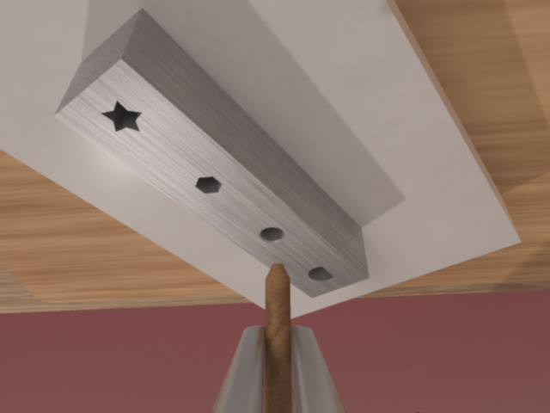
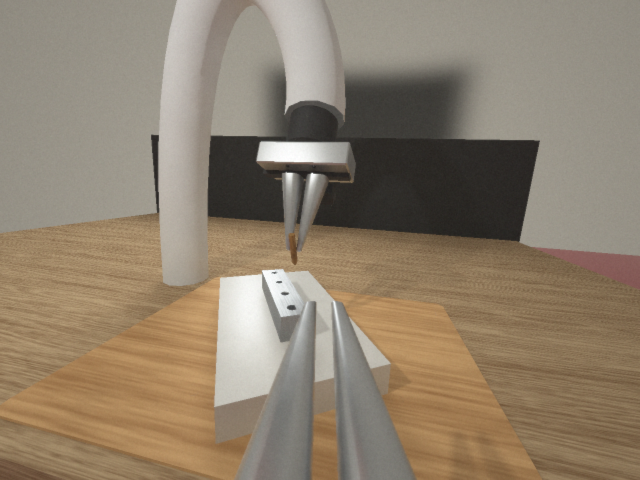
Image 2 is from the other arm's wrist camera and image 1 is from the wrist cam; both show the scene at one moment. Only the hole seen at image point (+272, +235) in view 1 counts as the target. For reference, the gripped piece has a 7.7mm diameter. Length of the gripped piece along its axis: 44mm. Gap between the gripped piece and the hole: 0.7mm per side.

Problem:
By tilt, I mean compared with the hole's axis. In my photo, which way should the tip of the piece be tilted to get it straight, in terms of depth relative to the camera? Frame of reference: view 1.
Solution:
Away from the camera
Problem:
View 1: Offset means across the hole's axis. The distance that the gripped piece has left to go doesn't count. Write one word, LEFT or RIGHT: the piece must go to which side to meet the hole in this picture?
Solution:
LEFT
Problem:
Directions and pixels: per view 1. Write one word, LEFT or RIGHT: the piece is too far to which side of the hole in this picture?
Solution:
RIGHT
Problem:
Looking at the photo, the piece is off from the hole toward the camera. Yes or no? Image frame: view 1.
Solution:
Yes
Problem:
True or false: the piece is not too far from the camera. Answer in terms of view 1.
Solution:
True
